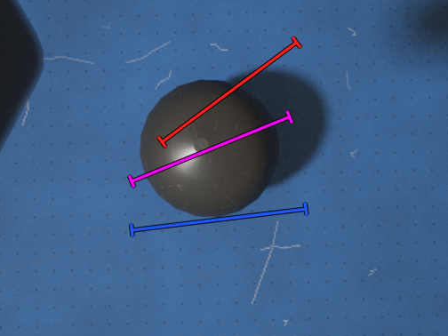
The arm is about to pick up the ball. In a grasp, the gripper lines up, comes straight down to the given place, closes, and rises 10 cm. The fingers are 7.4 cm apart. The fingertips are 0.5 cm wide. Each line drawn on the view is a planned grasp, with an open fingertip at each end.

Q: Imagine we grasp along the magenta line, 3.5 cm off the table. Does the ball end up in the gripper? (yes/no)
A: yes
